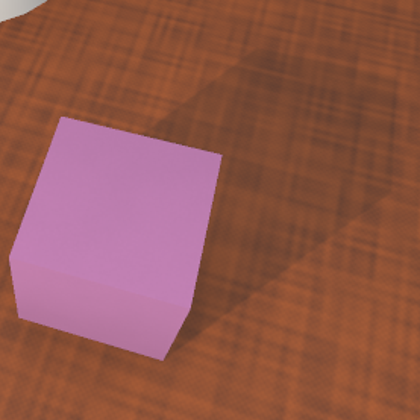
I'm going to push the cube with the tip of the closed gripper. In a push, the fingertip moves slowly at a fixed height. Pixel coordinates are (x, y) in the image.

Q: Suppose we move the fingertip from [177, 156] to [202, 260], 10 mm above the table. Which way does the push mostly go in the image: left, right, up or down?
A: down

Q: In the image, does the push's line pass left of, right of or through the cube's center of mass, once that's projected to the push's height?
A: Right of it

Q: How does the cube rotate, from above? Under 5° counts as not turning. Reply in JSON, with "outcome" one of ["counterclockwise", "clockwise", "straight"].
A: {"outcome": "clockwise"}
